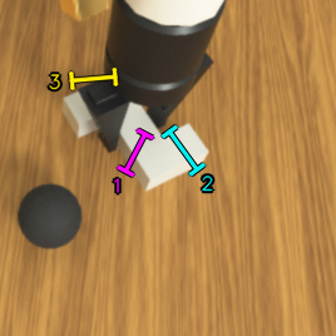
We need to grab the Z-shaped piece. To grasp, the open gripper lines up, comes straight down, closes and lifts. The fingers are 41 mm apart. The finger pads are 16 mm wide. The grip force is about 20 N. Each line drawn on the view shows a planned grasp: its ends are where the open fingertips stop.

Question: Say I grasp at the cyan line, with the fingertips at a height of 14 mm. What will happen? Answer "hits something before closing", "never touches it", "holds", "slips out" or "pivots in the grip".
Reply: holds
